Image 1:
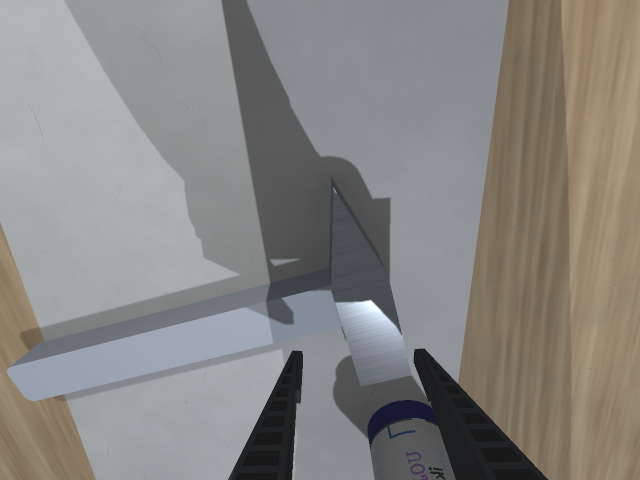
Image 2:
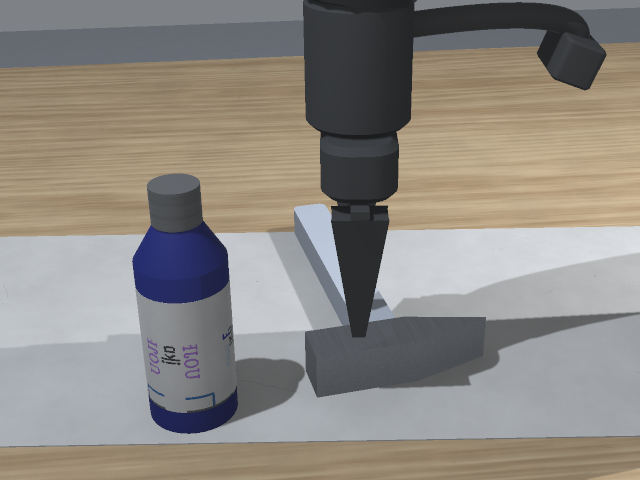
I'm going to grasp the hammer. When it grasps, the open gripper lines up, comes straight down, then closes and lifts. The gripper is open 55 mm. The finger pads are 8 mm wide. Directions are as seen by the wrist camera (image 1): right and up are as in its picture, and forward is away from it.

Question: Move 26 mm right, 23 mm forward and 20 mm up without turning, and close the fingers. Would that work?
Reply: No

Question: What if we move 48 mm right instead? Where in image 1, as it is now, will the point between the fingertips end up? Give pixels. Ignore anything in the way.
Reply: (454, 355)

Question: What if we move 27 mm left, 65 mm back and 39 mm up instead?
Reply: (294, 300)

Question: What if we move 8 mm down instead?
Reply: (358, 371)

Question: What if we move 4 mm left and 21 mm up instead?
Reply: (350, 313)

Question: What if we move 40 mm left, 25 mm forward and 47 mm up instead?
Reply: (283, 258)

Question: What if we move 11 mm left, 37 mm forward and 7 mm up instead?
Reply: (333, 323)

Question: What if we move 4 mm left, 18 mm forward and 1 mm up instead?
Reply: (346, 343)

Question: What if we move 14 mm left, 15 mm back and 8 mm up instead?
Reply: (330, 350)
